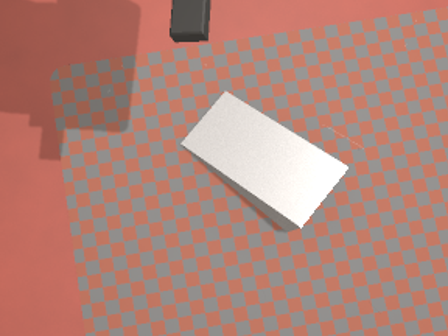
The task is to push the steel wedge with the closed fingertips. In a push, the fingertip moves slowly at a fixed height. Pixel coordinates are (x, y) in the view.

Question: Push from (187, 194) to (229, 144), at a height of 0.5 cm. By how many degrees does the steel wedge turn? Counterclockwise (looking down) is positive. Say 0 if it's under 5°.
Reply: -26
